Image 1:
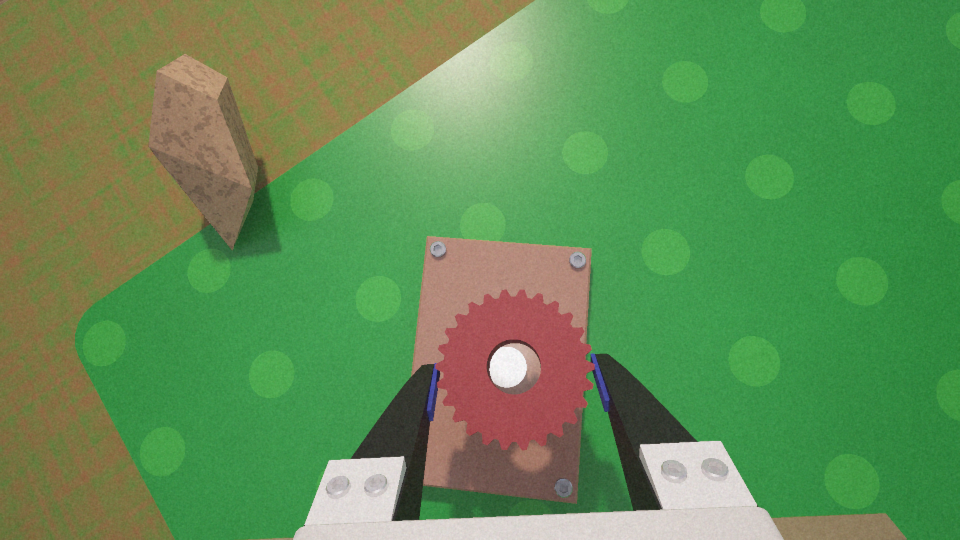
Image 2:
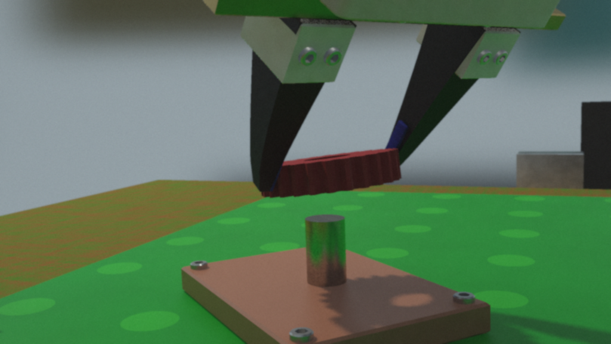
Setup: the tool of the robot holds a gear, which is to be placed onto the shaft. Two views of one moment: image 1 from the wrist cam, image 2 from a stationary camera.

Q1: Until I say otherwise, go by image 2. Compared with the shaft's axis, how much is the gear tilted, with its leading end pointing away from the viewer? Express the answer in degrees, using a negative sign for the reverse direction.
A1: -3

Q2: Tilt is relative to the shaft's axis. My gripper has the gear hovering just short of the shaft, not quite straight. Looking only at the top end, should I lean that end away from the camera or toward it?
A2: Toward the camera.

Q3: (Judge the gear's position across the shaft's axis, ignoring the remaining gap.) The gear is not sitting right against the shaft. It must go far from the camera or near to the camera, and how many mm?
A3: Near to the camera, by 1.4 mm.

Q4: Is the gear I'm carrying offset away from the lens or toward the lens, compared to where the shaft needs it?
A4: It's offset away from the lens.

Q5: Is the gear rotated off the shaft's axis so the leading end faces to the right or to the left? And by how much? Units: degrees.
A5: 6° right
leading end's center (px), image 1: (515, 368)
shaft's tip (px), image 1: (506, 366)
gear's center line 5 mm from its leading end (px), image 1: (514, 367)
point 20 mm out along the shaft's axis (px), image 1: (505, 368)
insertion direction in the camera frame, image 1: [0.07, 0.16, 0.98]
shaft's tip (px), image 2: (324, 218)
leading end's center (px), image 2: (331, 186)
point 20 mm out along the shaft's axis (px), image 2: (322, 160)
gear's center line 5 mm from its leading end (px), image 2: (329, 172)
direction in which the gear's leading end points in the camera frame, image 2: [0.13, 0.99, 0.06]
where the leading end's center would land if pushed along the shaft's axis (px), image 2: (332, 217)
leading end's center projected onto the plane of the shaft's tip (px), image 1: (515, 367)

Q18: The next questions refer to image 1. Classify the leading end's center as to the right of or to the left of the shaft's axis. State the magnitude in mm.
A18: 2.9 mm right

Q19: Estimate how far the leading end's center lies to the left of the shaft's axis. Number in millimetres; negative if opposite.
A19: -2.9

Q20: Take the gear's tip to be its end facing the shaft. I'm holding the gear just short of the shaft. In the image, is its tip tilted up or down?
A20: Down

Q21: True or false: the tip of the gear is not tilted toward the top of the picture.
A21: True
